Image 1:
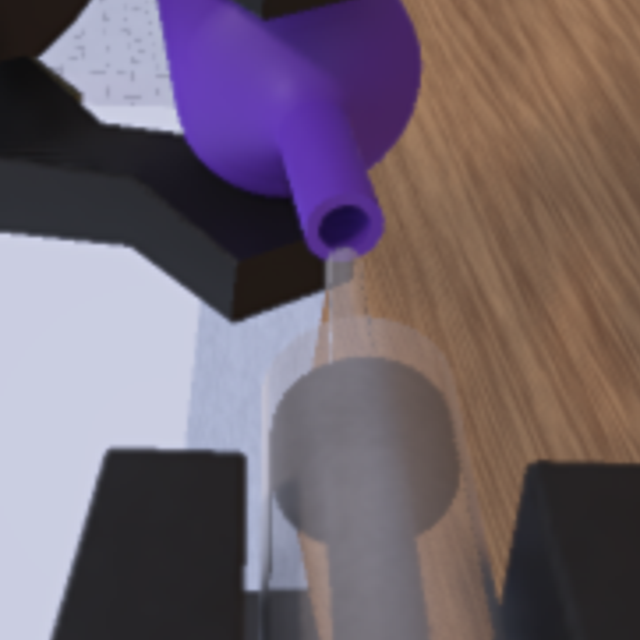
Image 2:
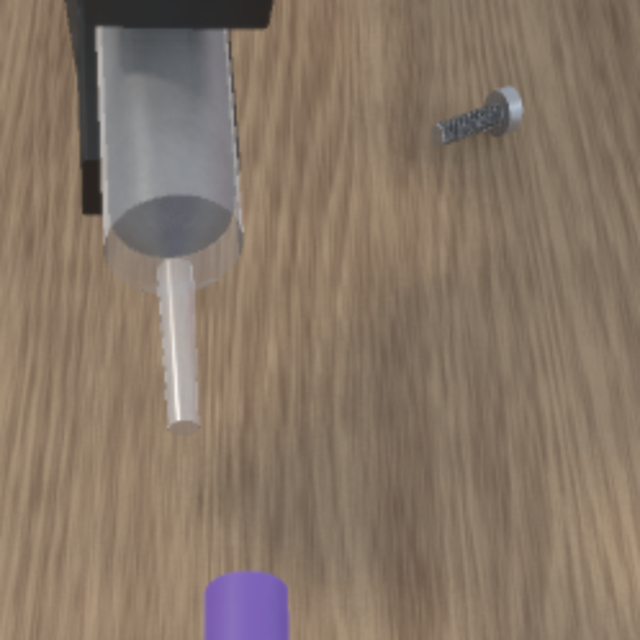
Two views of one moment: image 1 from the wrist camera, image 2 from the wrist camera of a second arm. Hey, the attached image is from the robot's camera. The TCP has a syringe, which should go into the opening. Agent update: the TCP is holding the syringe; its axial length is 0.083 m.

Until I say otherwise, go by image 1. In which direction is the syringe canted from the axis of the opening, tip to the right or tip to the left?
right
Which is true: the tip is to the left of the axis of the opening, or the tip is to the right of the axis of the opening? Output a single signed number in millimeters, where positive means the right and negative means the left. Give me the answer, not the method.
-1.1
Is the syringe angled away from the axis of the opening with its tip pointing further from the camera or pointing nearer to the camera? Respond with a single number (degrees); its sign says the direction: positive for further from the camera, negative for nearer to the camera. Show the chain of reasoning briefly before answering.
Tip at (344, 263)
30 mm back along its center line: (362, 454)
If it were straight, that would be at (411, 478)
The difference has a component of 34.7 px nearer to the camera
At about 9.41 px/mm, that's 34.7 / 9.41 = 3.7 mm
Its back end leans asin(3.7 / 30) = 7° that way, so its tip points further from the camera
Final answer: 7
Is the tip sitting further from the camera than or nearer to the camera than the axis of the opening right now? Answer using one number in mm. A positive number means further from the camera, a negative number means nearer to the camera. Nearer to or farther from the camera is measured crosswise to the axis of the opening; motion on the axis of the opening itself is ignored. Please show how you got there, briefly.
Image 1: tip at (344, 263), opening at (344, 228)
Image 2: tip at (183, 428), opening at (246, 592)
Let g be the gap along the axis, d the offset away from image 1's camera, and s the offset to the right in image 1
s ≈ -1.1 mm
In image 1 it looks 3.1 mm out along the axis: 0.56 g + 0.83 d + 0.01 s = 3.1
In image 2 it looks 17.4 mm out along the axis: 0.86 g - 0.24 d - 0.44 s = 17.4
Solving: g = 17.4 mm, d = -8.0 mm
Final answer: -8.0
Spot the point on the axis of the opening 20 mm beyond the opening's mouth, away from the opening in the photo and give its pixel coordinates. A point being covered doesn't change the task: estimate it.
(381, 340)
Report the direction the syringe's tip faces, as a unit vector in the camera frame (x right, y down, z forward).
[0.06, -0.59, 0.80]
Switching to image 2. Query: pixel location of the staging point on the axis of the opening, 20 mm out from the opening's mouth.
(245, 435)
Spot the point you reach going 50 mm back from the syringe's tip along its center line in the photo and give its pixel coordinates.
(162, 51)
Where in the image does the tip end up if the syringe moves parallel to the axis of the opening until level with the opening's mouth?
(180, 569)
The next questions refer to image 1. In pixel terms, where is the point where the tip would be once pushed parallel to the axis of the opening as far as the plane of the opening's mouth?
(314, 169)
